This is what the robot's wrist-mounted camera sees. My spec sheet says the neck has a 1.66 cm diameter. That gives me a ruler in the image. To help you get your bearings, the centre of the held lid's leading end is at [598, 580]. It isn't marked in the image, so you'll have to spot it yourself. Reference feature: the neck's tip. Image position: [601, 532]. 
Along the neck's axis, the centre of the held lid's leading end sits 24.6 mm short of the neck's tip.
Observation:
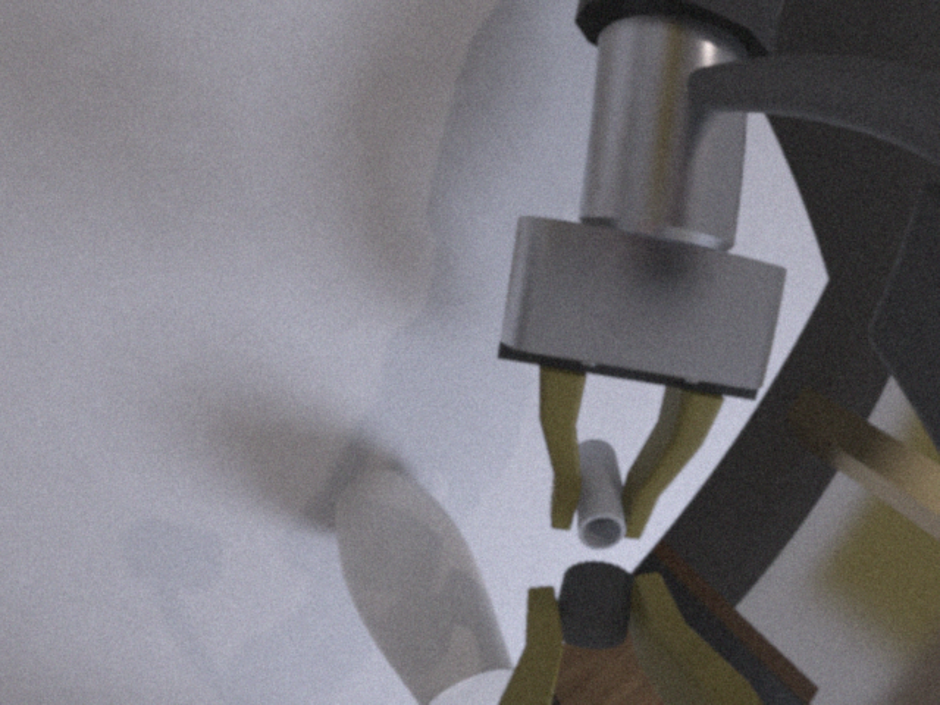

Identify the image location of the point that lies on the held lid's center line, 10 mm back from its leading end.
[593, 608]
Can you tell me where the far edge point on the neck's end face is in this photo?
[603, 550]
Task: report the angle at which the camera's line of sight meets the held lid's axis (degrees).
58°
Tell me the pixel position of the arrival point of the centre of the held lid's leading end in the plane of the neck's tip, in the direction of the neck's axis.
[594, 530]
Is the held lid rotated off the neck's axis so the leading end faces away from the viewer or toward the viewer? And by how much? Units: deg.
Toward, 11°
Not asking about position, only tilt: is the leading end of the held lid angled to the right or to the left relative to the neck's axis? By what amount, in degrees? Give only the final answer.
Right, 13°
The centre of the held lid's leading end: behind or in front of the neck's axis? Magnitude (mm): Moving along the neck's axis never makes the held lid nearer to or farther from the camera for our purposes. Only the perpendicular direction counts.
In front, 1.6 mm
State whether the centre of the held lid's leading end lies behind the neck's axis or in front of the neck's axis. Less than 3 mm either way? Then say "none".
none
